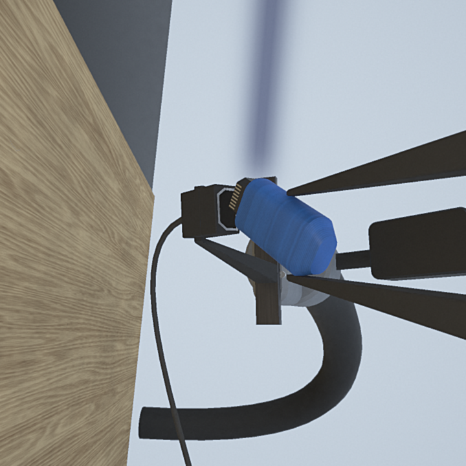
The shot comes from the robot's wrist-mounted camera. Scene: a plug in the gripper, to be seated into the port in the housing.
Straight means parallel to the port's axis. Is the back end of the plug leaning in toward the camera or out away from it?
toward

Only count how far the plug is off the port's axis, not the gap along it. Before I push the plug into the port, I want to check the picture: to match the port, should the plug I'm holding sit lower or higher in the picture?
lower

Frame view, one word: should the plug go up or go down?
down

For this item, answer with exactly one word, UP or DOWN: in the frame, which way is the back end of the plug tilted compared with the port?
DOWN
